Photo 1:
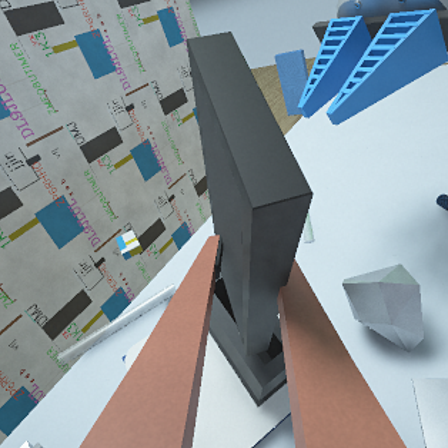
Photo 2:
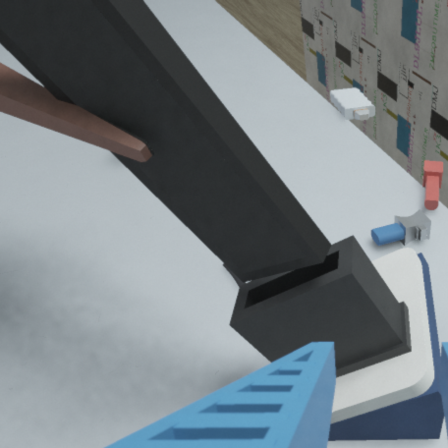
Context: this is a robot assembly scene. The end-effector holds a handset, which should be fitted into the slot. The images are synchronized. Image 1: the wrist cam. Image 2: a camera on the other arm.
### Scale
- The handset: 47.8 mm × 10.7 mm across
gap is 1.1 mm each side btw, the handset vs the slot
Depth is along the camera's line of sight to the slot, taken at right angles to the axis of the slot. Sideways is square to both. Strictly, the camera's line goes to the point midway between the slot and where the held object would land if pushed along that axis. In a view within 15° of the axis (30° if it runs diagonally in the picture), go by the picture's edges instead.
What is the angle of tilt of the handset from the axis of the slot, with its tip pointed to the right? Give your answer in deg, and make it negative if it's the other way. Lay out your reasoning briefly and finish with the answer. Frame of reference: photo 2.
Tip at (285, 264)
50 mm back along its center line: (198, 167)
If it were straight, that would be at (201, 167)
The difference has a component of 2.6 px to the left
At about 2.76 px/mm, that's 2.6 / 2.76 = 0.9 mm
Its back end leans asin(0.9 / 50) = 1° that way, so its tip points to the right
Answer: 1
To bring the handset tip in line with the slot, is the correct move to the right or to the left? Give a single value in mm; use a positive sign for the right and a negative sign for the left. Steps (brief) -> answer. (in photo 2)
Tip at (285, 264), slot at (290, 280)
Gap along the axis ≈ 8.1 mm
Pushed straight in, it lands at (296, 277)
Its miss has a component of 6.1 px to the right
Scale that way ≈ 2.23 px/mm
Offset = 6.1 / 2.23 = 2.7 mm
Answer: -2.7
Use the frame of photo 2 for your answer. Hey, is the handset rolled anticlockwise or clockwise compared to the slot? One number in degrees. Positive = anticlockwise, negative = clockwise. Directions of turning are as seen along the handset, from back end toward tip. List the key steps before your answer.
Across its tip, its midline runs from (281, 273) to (290, 256)
Matched to the slot, that would run from (284, 272) to (287, 257)
So it's rolled about 18° clockwise
Answer: -18
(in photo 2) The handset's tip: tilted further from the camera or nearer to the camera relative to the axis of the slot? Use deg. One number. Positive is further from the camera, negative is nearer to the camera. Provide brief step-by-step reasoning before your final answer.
Tip at (285, 264)
50 mm back along its center line: (198, 167)
If it were straight, that would be at (201, 167)
The difference has a component of 1.6 px further from the camera
At about 0.77 px/mm, that's 1.6 / 0.77 = 2.1 mm
Its back end leans asin(2.1 / 50) = 2° that way, so its tip points nearer to the camera
Answer: -2
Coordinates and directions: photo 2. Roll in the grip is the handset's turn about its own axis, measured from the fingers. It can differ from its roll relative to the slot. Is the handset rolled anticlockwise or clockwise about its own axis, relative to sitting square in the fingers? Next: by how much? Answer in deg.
Anticlockwise, 18°
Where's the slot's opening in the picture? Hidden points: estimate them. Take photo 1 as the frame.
(245, 315)
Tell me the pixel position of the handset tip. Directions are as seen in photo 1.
(242, 305)
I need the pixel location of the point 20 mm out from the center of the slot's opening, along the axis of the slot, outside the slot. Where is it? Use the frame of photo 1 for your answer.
(245, 302)
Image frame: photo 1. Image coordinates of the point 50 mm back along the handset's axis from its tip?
(241, 267)
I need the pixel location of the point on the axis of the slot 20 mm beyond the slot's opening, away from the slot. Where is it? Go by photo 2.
(262, 247)
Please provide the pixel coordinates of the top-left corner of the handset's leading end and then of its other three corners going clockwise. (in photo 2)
(253, 266), (332, 244), (323, 263), (243, 282)
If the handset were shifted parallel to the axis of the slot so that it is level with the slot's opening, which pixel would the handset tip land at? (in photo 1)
(242, 311)
